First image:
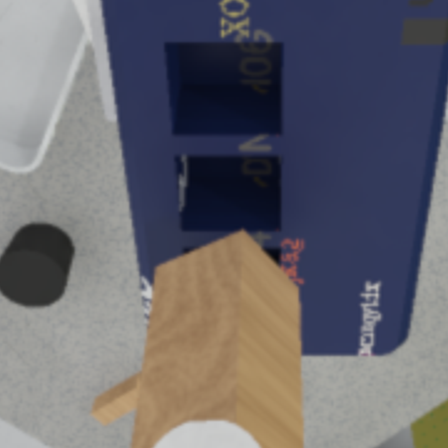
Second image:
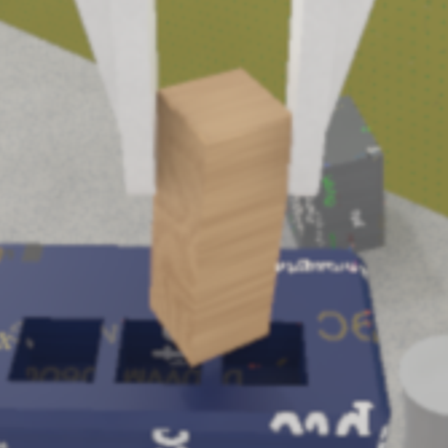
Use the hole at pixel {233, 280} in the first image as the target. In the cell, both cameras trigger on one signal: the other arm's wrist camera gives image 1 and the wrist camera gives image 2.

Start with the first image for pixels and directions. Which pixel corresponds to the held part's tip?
(228, 275)
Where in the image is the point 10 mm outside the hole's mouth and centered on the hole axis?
(229, 348)
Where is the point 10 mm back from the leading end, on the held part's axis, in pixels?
(224, 353)
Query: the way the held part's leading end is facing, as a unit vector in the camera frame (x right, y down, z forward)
[0.00, -0.64, 0.77]
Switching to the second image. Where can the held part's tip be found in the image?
(208, 321)
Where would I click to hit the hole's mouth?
(263, 352)
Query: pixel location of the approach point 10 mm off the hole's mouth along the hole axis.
(267, 301)
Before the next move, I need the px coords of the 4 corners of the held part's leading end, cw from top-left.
(150, 308), (222, 280), (267, 335), (192, 367)
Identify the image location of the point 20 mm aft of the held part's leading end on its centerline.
(217, 207)
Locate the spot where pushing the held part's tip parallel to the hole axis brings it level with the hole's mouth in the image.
(208, 351)
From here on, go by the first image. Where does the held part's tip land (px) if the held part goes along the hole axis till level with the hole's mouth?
(230, 236)
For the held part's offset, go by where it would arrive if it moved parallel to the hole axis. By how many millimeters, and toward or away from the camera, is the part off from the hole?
7.7 mm toward the camera.
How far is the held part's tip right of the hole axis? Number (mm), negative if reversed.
-0.6
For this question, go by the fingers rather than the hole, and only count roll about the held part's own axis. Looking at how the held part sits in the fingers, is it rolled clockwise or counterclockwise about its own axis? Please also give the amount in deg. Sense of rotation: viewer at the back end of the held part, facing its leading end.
31° counterclockwise
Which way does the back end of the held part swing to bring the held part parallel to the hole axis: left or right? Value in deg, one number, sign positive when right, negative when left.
0
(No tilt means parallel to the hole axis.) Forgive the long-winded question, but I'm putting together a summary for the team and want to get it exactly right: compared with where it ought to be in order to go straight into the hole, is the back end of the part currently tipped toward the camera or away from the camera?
Away
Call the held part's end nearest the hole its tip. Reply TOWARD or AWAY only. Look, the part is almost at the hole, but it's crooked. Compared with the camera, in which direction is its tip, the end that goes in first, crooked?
TOWARD
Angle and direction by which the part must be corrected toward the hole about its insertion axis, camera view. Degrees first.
32° clockwise
